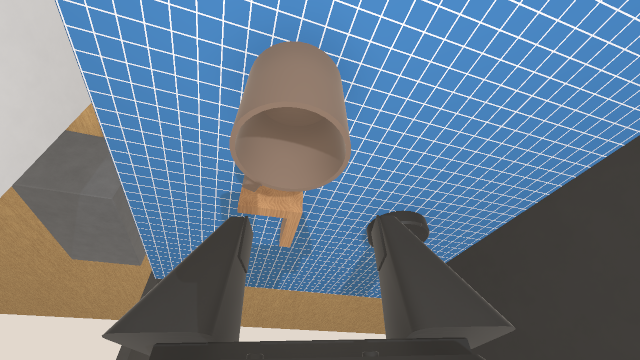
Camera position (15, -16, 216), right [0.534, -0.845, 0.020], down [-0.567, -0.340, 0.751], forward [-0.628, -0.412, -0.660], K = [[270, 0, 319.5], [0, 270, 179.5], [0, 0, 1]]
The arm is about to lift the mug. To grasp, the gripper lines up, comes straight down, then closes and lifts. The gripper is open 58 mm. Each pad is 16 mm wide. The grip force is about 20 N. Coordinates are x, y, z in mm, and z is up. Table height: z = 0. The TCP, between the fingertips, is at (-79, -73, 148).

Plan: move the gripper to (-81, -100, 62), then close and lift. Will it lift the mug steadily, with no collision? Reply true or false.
true
